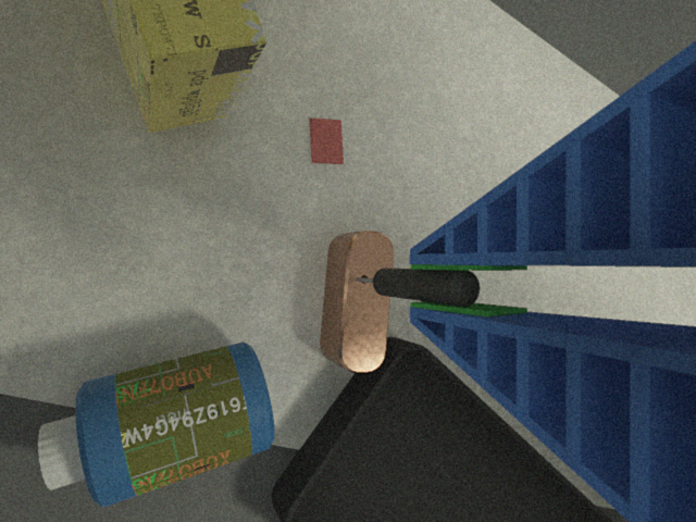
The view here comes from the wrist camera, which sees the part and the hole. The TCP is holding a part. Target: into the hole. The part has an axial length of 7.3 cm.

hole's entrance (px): (364, 279)
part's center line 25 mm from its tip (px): (383, 281)
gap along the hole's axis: 0.2 mm
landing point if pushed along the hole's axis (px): (354, 279)
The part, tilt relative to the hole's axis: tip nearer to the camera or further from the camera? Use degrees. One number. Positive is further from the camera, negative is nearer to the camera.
-1
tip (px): (354, 279)
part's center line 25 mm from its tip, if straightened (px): (383, 281)
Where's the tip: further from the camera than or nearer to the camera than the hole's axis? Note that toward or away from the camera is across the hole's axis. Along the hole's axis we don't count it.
nearer
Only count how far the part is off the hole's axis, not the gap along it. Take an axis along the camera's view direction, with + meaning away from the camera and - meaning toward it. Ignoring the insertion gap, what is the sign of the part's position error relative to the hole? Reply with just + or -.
-
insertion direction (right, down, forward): [-0.41, 0.00, 0.91]
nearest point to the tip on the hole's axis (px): (365, 279)
